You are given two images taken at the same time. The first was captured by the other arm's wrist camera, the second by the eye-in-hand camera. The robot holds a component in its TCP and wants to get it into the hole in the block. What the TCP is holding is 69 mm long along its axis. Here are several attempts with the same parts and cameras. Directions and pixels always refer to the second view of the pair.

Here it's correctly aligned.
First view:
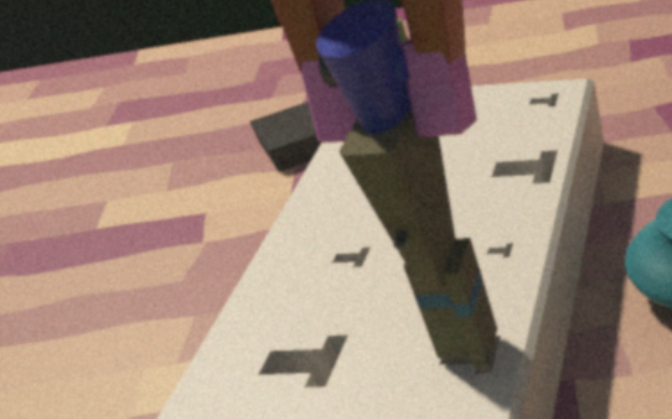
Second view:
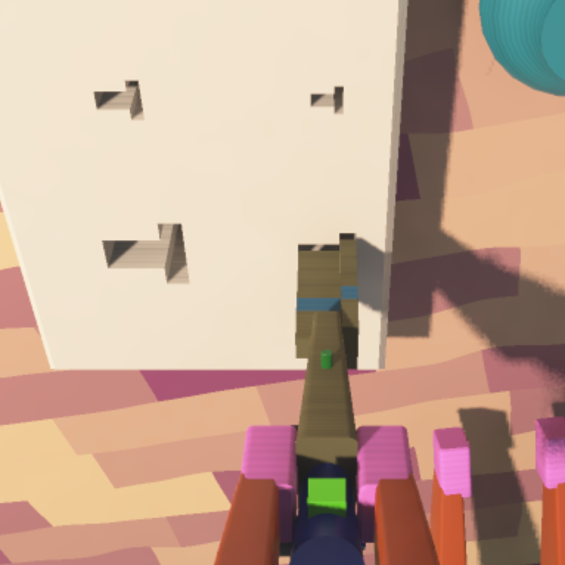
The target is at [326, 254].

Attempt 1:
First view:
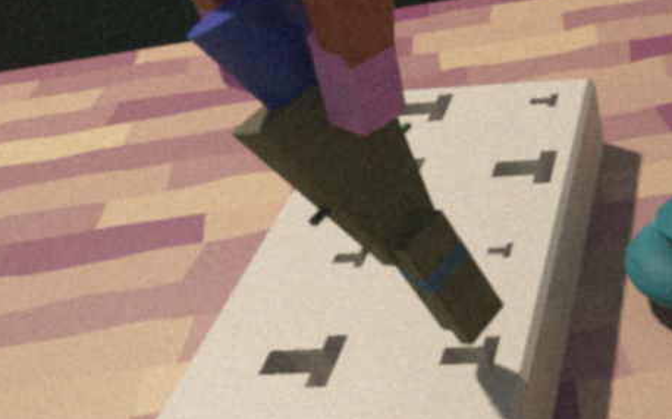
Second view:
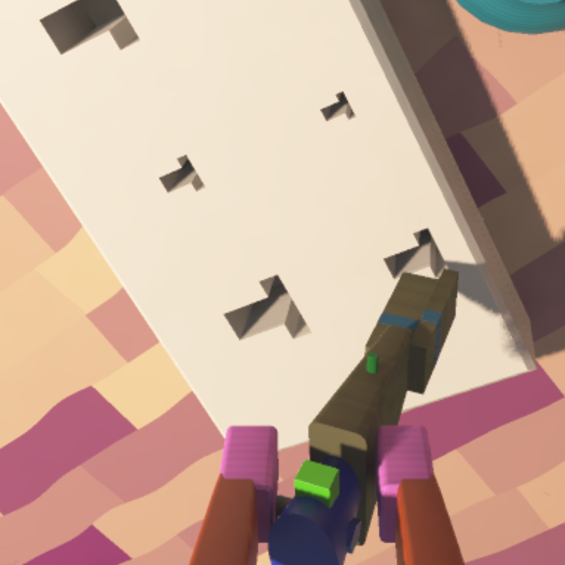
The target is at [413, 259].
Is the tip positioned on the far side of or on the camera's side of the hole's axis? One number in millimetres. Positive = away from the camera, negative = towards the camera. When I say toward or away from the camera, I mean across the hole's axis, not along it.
0.4
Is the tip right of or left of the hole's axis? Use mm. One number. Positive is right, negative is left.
3.8
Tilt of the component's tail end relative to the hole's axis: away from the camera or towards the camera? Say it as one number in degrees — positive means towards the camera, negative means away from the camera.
-7
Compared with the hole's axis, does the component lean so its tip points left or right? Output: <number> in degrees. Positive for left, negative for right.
-15
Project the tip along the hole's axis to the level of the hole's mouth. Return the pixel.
[431, 262]
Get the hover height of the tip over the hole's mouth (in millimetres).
10.3 mm

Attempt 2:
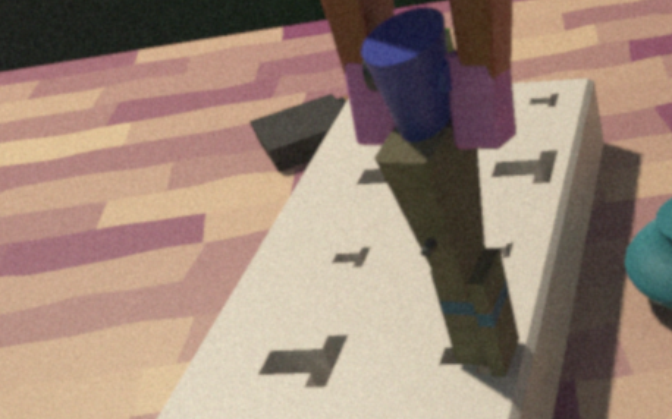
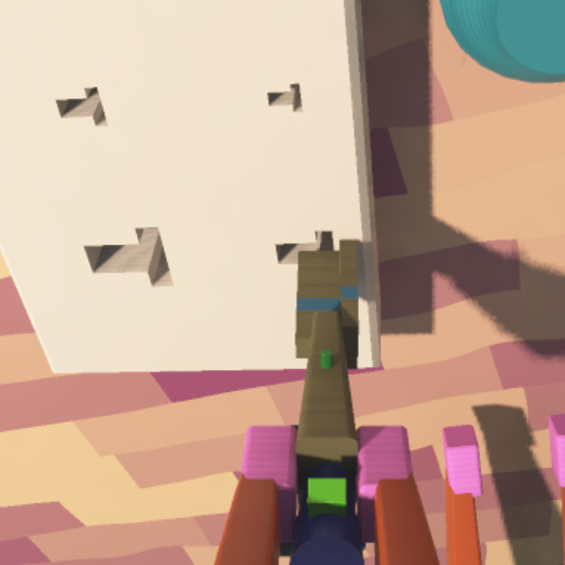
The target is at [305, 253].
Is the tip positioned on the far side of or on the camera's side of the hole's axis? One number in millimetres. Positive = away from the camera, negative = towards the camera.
0.8
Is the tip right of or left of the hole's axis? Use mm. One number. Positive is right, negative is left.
4.5
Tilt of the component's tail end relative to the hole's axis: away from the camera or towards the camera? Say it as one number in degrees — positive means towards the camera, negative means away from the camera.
0
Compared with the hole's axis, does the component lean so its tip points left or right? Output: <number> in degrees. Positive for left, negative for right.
3
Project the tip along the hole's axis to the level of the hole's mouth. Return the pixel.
[327, 258]
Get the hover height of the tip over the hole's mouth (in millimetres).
0.4 mm

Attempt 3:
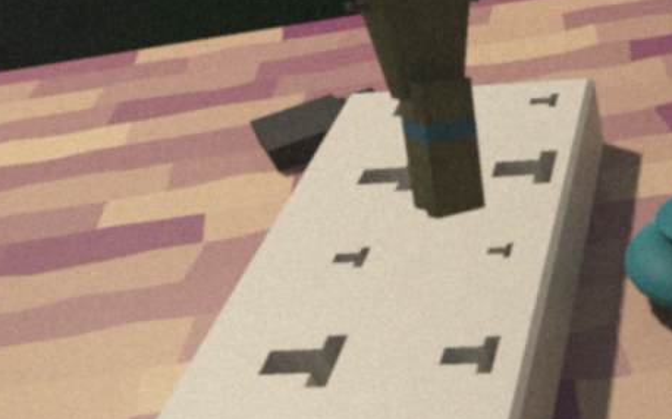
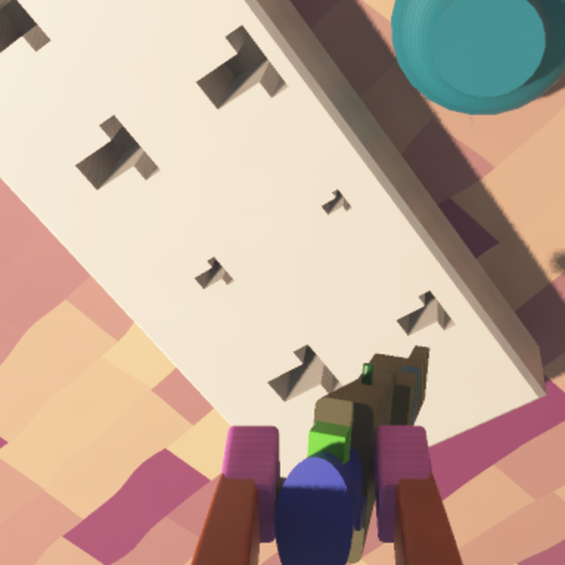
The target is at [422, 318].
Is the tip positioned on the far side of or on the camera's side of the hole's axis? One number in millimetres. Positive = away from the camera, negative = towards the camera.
-7.9
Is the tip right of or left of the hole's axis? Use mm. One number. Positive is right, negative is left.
-4.5
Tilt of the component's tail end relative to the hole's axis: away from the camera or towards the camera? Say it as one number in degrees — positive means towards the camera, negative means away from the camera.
18
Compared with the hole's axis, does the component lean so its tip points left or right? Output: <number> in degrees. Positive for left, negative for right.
-9
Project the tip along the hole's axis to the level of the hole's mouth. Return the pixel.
[405, 290]
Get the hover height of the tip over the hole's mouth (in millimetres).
30.4 mm

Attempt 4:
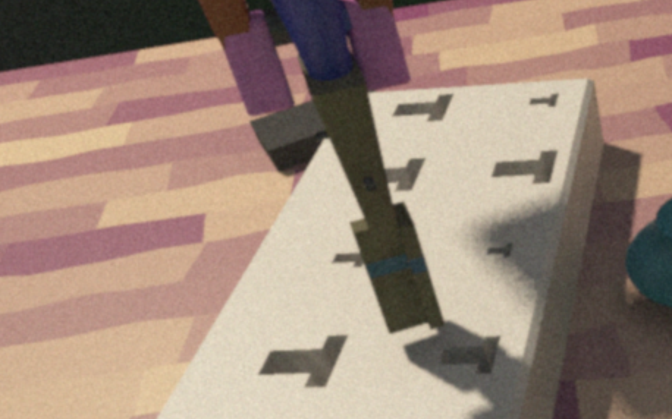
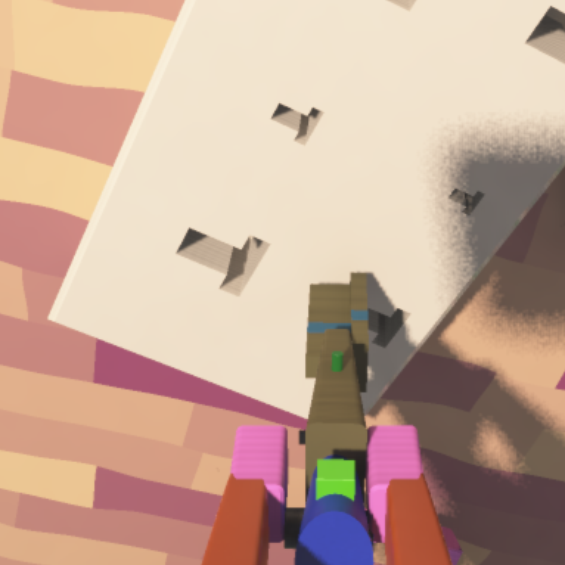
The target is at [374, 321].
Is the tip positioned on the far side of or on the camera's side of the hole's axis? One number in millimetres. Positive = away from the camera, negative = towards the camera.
-11.4
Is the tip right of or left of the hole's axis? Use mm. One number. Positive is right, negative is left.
-8.3
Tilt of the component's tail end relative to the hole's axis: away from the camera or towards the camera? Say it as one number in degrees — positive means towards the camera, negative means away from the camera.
6
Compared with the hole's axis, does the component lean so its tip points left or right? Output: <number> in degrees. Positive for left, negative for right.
2
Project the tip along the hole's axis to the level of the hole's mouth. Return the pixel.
[338, 280]
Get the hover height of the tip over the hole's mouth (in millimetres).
4.6 mm
